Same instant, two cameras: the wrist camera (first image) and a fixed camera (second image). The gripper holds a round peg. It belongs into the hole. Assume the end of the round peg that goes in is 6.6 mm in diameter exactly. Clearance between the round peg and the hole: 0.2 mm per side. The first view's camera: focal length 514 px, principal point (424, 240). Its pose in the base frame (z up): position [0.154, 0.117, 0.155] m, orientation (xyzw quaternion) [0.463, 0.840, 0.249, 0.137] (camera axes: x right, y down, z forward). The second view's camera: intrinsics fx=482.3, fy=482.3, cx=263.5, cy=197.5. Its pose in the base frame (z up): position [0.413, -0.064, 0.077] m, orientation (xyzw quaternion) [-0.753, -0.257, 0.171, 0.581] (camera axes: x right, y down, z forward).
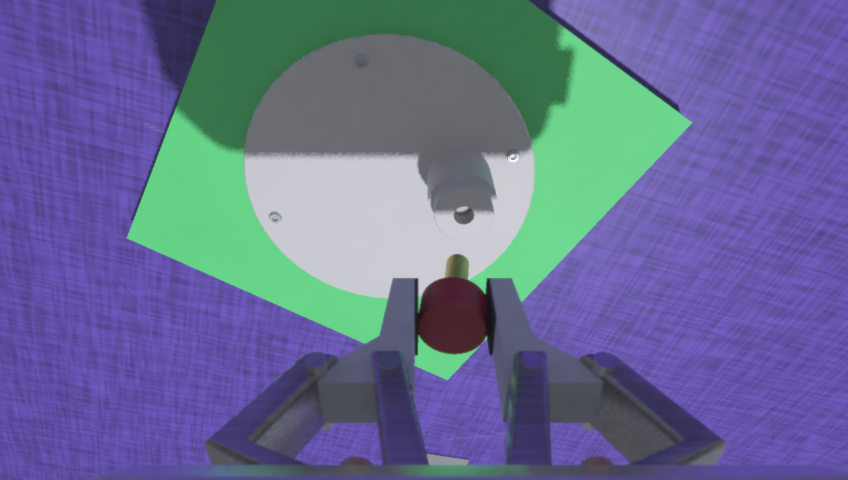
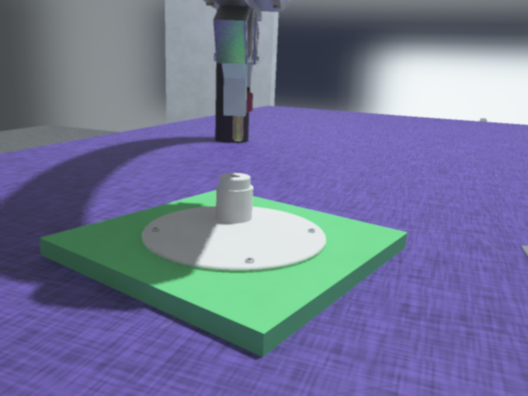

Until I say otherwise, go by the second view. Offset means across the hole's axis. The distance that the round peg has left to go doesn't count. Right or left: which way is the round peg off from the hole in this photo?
It's off to the right.
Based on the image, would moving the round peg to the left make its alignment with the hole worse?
No
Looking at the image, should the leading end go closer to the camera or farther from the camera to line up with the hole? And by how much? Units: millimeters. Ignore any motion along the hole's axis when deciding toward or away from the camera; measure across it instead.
3.5 mm farther
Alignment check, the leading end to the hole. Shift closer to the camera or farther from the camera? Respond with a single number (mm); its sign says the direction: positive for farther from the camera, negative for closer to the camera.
3.5
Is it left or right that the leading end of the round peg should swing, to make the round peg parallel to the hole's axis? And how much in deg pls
0°
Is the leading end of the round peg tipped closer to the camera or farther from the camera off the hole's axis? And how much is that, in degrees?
6° farther
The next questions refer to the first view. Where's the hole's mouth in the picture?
(464, 215)
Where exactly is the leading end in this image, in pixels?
(457, 261)
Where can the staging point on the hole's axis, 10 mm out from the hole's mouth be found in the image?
(466, 231)
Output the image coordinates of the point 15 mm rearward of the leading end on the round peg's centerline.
(455, 292)
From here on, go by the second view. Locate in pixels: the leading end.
(237, 140)
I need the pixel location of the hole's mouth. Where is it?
(235, 176)
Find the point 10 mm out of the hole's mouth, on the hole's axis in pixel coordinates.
(235, 161)
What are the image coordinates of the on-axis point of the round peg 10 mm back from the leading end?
(238, 124)
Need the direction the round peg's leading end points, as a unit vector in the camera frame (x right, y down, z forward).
[-0.04, 0.93, 0.37]
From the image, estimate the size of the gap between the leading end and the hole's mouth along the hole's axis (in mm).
24.1
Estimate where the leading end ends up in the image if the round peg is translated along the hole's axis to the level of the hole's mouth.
(236, 177)
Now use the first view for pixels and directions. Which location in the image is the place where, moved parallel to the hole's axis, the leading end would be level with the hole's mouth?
(453, 219)
